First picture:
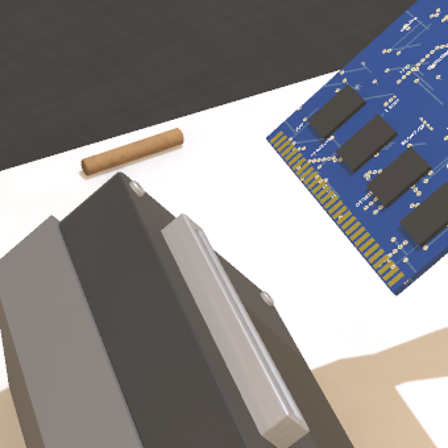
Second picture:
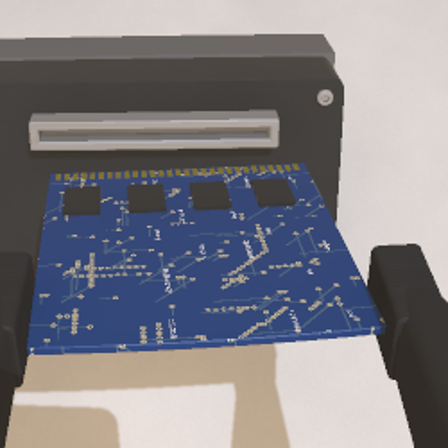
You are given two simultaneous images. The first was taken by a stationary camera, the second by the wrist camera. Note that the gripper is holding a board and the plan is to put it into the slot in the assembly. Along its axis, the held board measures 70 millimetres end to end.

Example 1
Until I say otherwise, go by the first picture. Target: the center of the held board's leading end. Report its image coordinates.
(324, 210)

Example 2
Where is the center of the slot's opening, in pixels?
(241, 311)

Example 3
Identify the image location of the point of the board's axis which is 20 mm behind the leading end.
(396, 147)

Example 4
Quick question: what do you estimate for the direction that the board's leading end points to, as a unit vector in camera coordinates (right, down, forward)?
[-0.71, 0.67, 0.21]

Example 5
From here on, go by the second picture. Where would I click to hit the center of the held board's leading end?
(178, 171)

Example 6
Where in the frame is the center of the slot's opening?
(153, 135)

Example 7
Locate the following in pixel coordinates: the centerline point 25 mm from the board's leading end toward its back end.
(187, 220)

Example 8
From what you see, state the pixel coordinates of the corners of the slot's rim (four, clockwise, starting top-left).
(38, 131), (269, 128), (269, 139), (39, 142)

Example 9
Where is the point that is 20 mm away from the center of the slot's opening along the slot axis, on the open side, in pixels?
(152, 166)

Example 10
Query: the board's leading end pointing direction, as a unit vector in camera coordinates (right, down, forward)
[-0.08, -0.32, 0.94]

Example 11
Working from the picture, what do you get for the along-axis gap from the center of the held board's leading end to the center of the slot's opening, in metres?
0.0276 m

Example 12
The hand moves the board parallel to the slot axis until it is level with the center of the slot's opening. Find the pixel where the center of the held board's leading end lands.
(177, 129)

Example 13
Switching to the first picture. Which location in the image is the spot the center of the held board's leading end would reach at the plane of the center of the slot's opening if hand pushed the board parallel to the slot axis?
(226, 289)

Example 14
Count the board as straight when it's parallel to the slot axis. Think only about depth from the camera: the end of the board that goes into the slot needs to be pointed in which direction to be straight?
Away from the camera

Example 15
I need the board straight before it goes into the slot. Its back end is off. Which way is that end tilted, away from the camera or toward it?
Away from the camera.

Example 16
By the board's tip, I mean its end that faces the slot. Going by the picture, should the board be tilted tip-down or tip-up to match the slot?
tip-up

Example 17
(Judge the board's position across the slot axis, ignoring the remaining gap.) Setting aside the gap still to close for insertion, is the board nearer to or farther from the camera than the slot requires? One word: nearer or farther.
farther

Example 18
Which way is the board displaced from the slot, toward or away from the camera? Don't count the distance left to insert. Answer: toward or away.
away
